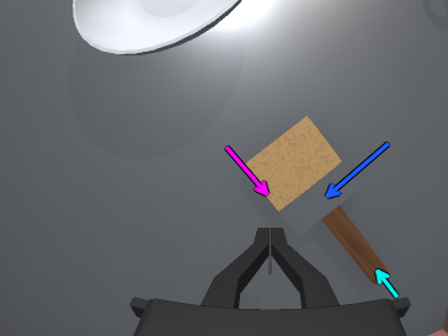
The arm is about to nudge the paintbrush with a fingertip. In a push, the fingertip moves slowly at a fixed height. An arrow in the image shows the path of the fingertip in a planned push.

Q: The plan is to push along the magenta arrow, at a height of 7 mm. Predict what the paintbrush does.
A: It slides, and turns counterclockwise by about 15° (seen from above).
